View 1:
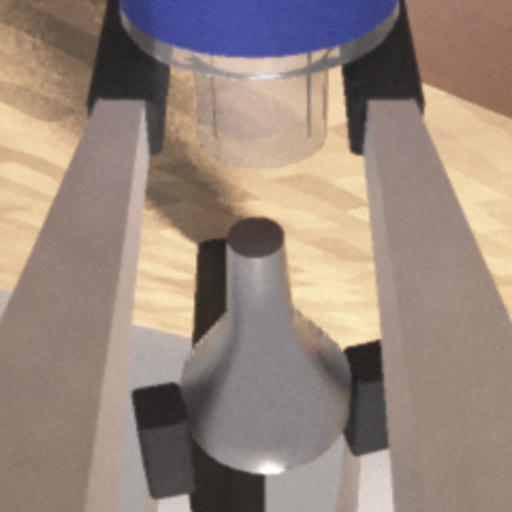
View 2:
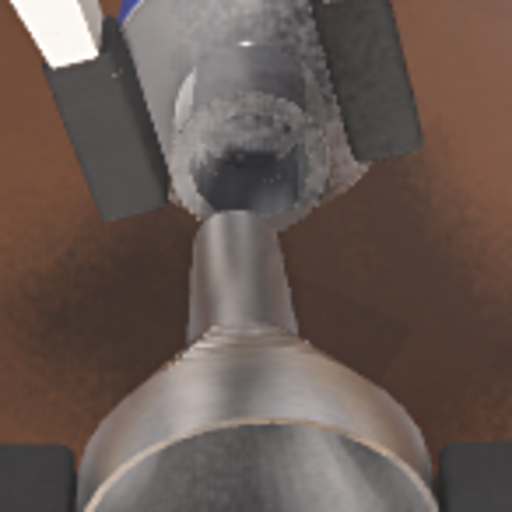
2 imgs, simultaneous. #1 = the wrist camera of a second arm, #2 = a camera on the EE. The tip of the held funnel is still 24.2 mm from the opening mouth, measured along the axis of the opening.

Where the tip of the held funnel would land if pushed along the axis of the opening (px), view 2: [237, 165]
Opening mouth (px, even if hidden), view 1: [262, 131]
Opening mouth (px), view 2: [250, 167]
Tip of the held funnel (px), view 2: [236, 246]
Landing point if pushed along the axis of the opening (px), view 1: [252, 134]
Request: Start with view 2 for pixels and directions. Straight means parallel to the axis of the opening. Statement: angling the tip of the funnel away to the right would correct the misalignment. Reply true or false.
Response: true
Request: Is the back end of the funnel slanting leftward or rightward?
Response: It slants rightward.
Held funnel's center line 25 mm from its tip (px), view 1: [261, 317]
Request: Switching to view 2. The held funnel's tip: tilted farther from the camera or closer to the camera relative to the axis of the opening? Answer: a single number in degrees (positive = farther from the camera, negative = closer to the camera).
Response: -5
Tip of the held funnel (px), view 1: [255, 236]
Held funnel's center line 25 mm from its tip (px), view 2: [244, 363]
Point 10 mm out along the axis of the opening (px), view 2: [250, 199]
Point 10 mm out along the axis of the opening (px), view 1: [263, 176]
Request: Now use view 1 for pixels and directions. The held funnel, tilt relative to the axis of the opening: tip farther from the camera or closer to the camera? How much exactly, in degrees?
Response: 6° closer
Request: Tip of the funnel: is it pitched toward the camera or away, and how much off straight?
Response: Toward, 6°
